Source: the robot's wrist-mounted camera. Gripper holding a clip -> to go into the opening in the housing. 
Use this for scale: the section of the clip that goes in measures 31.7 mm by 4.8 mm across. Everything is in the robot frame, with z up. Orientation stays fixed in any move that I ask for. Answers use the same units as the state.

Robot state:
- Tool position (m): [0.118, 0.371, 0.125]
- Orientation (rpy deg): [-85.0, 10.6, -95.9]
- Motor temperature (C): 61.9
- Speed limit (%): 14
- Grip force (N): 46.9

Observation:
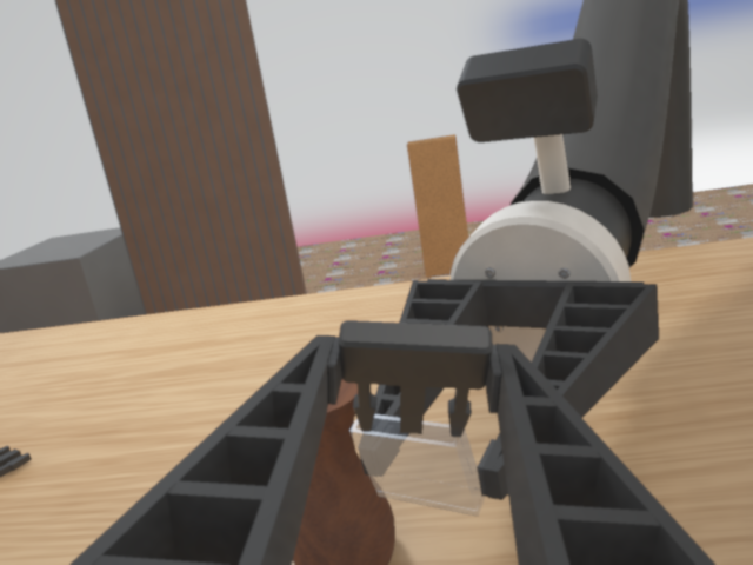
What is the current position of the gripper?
[0.118, 0.371, 0.125]
